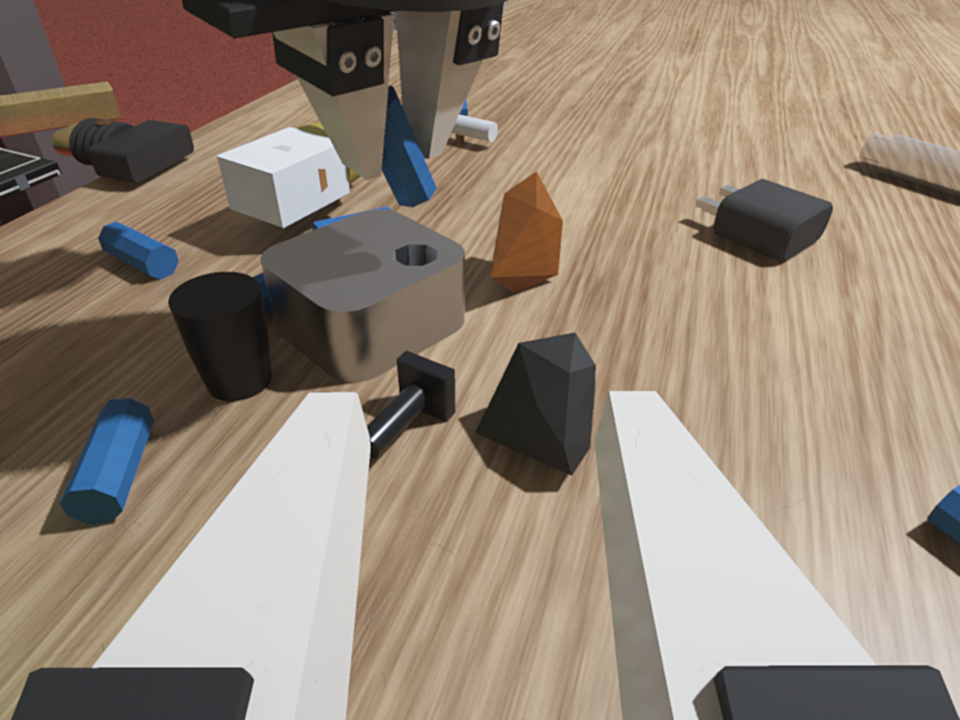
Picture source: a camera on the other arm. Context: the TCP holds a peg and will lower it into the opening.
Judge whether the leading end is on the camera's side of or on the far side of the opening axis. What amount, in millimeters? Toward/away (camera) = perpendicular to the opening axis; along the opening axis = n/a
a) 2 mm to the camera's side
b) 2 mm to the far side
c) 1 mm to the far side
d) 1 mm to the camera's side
a
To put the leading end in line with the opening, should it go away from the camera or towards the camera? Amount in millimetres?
away, 2 mm
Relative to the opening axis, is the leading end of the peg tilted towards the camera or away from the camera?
away
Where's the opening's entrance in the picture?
(415, 254)
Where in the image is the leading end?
(415, 191)
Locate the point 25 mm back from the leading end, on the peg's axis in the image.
(388, 132)
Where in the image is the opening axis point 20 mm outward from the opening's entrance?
(413, 205)
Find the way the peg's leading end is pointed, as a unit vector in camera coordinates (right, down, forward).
[0.27, 0.55, 0.79]
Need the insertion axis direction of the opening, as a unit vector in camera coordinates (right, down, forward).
[-0.02, 0.78, 0.63]
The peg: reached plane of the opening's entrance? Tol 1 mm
no
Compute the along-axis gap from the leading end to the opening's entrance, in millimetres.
26 mm
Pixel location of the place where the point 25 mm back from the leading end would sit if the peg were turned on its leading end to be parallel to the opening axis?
(412, 119)
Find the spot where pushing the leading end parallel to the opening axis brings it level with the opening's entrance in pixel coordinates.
(419, 256)
